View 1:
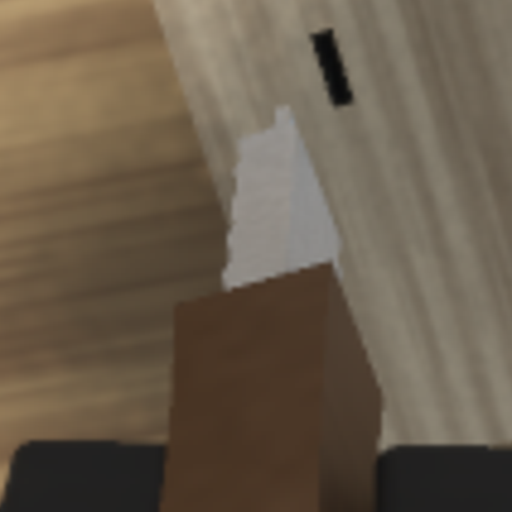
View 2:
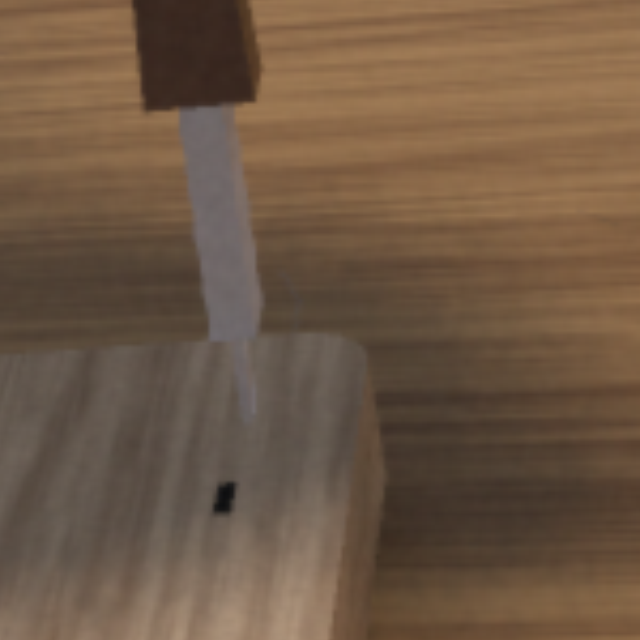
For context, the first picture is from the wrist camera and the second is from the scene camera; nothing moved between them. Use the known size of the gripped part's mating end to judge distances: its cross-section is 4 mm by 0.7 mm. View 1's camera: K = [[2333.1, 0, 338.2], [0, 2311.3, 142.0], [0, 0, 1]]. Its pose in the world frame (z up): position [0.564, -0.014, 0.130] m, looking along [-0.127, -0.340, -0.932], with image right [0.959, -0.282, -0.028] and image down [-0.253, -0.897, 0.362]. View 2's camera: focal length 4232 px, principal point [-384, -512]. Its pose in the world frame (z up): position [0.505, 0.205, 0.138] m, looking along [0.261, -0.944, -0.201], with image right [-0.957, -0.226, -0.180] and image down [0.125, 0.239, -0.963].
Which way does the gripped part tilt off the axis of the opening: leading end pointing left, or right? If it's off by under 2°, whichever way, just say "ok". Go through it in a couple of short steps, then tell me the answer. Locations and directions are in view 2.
Leading end at [250, 413]
20 mm back along its center line: [208, 124]
If it were straight, that would be at [204, 133]
The difference has a component of 5.4 px right
At about 15.3 px/mm, that's 5.4 / 15.3 = 0.4 mm
Its rear end leans asin(0.4 / 20) = 1° that way, so its leading end points left
Answer: ok

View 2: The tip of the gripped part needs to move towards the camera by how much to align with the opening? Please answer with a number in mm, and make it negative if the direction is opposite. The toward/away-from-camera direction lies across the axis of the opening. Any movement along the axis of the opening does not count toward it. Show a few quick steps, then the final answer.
View 2: leading end at [250, 413], opening at [224, 498]
View 1: leading end at [294, 137], opening at [332, 68]
Let g be the gap along the axis, d the offset away from view 2's camera, and s the offset to the right in view 2
s ≈ 2.6 mm
In view 2 it looks 5.2 mm out along the axis: 0.9 g + 0.44 d = 5.2
In view 1 it looks 3.9 mm out along the axis: 0.33 g + 0.81 d + 0.48 s = 3.9
Solving: g = 5.2 mm, d = 1.1 mm
Answer: 1.1

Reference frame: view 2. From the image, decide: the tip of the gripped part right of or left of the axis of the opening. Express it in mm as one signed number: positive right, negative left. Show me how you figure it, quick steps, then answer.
Leading end at [250, 413], opening at [224, 498]
Gap along the axis ≈ 5.3 mm
Pushed straight in, it lands at [262, 486]
Its miss has a component of 39.2 px right
Scale that way ≈ 15.08 px/mm
Offset = 39.2 / 15.08 = 2.6 mm
Answer: 2.6

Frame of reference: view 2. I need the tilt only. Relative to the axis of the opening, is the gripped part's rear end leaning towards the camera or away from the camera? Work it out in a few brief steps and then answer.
If it were straight, the gripped part would be seen about 65° from end-on
It's seen about 69° from end-on
Its rear end leans 69 - 65 = 4° away from the camera, so its leading end points towards the camera
Answer: away
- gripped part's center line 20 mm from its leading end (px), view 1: [282, 325]
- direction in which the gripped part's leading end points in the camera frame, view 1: [0.01, -0.43, 0.90]
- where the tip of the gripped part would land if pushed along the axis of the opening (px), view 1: [298, 103]
